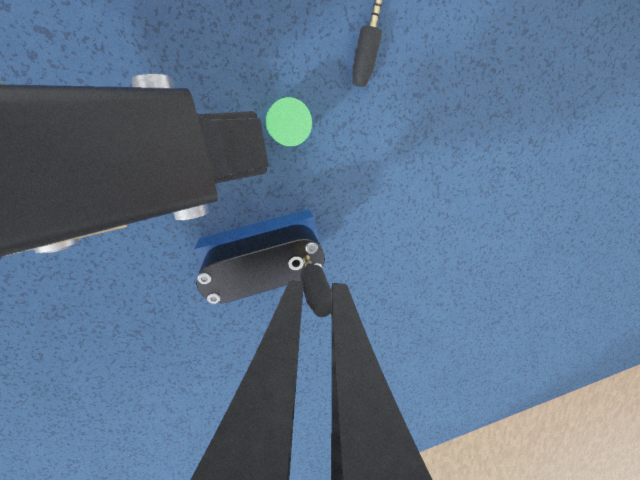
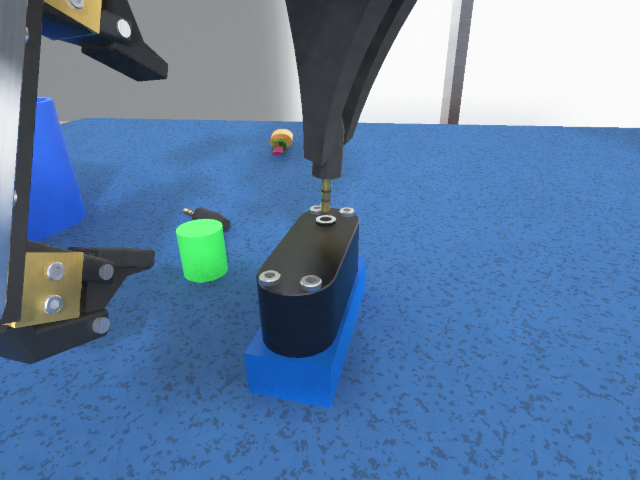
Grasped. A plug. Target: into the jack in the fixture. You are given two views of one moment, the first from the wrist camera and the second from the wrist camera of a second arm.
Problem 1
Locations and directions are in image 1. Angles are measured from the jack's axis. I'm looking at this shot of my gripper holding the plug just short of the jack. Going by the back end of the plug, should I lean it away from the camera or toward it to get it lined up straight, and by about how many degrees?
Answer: Toward the camera, 3.3°
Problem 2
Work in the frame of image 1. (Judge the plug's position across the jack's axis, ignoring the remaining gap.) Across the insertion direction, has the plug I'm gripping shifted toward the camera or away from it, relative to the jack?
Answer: It has shifted toward the camera.
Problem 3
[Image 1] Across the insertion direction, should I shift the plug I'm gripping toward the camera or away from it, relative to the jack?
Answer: I should shift it away from the camera.
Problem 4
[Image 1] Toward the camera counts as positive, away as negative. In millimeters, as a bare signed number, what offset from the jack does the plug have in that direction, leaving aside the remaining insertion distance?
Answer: 1.3
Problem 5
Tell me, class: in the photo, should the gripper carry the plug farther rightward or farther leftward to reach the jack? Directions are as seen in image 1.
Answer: It should carry it farther leftward.
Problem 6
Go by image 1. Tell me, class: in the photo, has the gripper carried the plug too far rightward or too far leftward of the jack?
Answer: It has carried it too far rightward.
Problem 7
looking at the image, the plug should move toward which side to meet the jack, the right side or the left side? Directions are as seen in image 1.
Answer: the left side
